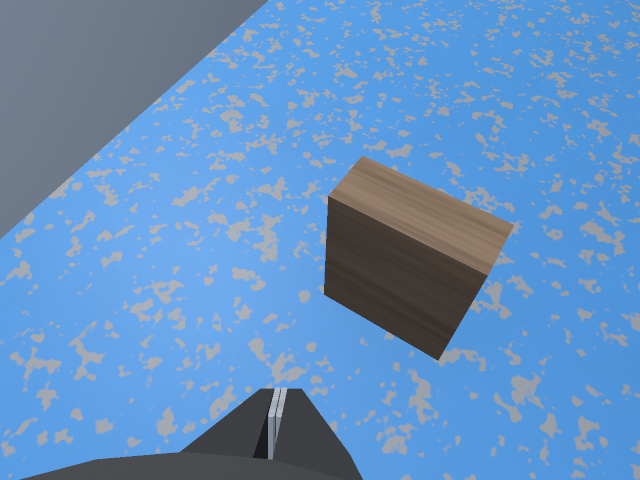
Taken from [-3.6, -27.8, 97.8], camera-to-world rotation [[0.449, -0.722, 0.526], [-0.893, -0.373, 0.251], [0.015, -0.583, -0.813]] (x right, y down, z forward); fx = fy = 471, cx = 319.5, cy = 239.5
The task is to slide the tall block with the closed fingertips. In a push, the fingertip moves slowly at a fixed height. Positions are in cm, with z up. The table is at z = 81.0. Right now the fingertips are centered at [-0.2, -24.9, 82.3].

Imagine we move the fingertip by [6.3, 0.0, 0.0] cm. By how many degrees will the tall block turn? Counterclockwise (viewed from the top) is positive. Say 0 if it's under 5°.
-35

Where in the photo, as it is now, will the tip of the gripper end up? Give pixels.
[360, 265]

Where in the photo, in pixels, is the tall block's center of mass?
[403, 265]

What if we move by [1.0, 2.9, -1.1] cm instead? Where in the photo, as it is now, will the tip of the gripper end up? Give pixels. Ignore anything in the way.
[227, 359]

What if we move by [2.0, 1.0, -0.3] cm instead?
[283, 350]

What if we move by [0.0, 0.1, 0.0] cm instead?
[277, 409]
